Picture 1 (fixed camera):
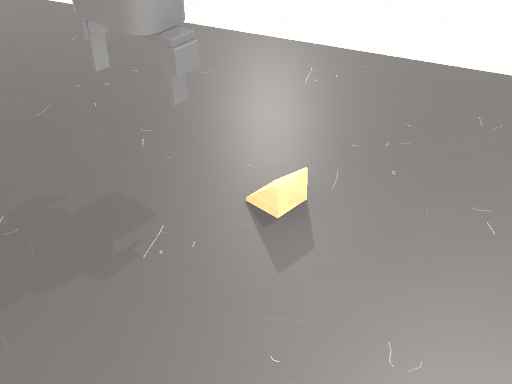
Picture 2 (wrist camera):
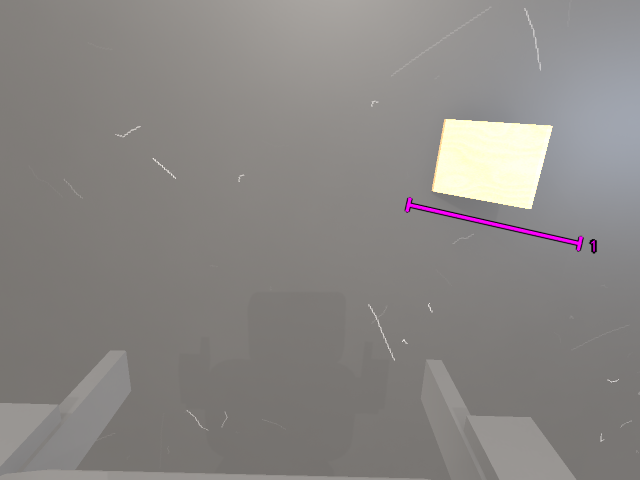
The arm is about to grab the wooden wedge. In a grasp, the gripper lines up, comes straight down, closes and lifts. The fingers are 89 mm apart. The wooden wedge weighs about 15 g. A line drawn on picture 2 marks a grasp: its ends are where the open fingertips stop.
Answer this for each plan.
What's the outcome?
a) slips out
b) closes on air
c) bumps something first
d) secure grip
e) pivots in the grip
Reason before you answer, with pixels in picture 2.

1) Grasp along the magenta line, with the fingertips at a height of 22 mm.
Open fingertips: (408, 204) and (579, 243)
Way in: clear.
Between the pads: nothing. They close 3 mm to the side of it.
Answer: b
